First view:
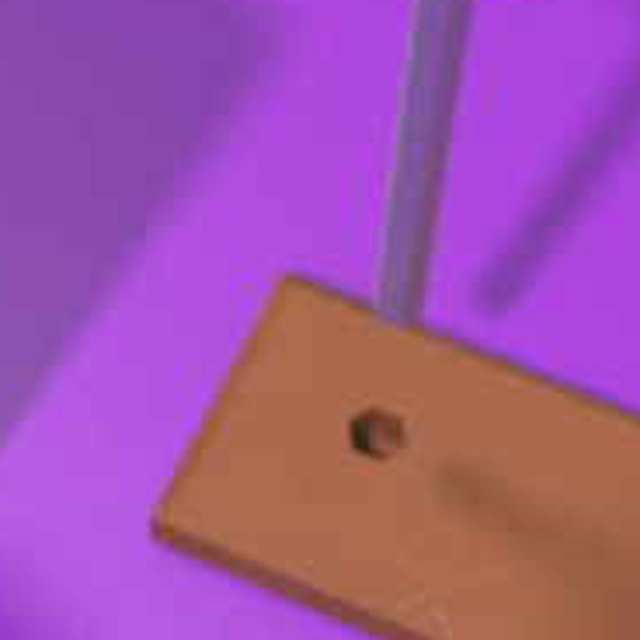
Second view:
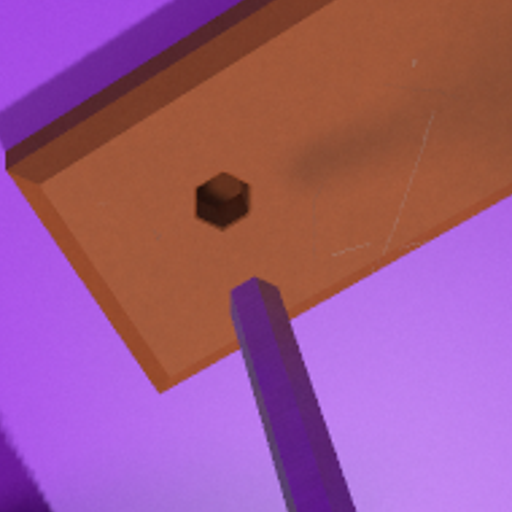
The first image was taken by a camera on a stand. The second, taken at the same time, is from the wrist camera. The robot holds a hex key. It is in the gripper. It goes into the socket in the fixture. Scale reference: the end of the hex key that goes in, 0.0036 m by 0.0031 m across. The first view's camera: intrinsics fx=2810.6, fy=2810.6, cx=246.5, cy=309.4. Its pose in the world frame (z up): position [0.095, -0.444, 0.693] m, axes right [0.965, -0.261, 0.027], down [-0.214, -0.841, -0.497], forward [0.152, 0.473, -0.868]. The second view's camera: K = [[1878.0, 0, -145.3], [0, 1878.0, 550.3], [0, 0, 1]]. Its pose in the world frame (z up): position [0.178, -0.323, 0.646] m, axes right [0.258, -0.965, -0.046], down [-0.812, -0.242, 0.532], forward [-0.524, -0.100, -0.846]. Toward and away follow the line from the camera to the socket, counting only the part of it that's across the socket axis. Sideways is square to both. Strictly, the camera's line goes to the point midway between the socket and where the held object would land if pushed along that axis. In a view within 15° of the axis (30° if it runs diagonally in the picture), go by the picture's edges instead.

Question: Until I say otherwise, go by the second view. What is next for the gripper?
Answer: It's lined up and straight, so guide it straight in.
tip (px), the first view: x=397, y=308
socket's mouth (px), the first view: x=378, y=433
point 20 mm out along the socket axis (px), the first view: x=398, y=293
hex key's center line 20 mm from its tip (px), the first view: x=421, y=143
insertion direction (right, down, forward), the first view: [-0.03, 0.50, 0.87]
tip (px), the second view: x=253, y=299
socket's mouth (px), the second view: x=222, y=201
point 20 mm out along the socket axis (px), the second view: x=259, y=315
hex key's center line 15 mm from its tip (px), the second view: x=287, y=404
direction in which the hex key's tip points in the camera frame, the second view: [0.05, -0.53, 0.85]
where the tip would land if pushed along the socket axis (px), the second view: x=221, y=199
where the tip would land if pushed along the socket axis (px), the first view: x=379, y=431
